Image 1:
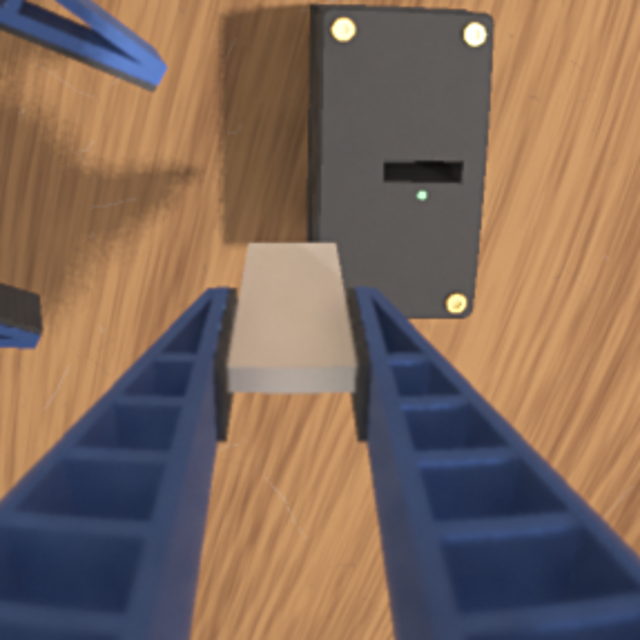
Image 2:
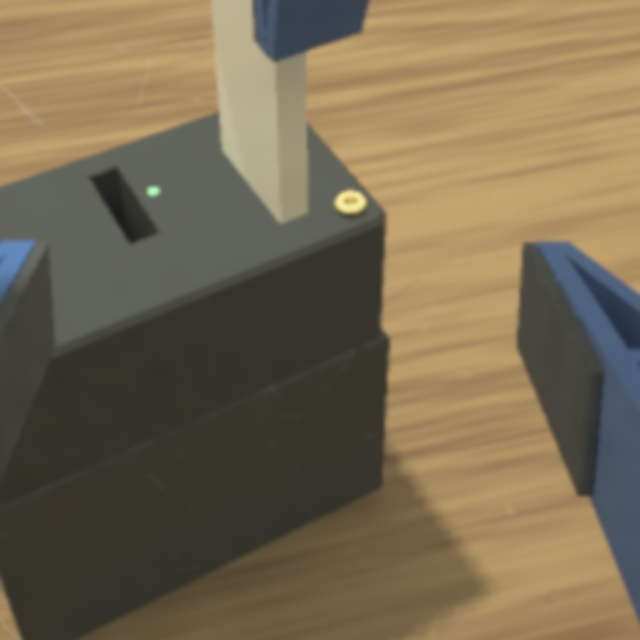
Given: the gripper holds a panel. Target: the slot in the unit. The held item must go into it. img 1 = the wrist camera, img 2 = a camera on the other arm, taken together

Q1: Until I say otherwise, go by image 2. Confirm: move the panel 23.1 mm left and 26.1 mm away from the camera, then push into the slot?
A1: Yes. It's already straight, so go ahead.
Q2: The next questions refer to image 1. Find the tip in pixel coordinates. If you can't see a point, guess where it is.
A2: x=292, y=252
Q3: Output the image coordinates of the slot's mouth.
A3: x=423, y=171
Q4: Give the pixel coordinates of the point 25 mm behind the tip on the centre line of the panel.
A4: x=292, y=296
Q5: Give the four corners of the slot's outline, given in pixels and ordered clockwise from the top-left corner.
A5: x=384, y=160, x=462, y=161, x=461, y=183, x=383, y=182
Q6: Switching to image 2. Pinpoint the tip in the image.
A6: x=263, y=181
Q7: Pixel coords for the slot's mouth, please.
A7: x=123, y=203
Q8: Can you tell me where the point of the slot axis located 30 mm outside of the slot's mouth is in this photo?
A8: x=102, y=69
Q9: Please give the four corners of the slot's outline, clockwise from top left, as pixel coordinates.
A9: x=88, y=176, x=117, y=166, x=159, y=232, x=129, y=243
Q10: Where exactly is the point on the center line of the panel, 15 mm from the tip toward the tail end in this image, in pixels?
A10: x=260, y=103
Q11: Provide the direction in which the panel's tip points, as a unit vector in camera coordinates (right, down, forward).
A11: [0.02, 0.77, 0.64]
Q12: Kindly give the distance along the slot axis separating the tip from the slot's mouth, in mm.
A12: 25.5
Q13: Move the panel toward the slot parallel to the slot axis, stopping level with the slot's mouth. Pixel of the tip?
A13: x=268, y=296
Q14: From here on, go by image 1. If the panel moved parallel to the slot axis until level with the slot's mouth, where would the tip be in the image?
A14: x=292, y=218
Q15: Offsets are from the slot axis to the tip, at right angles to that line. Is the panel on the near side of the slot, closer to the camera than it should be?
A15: No
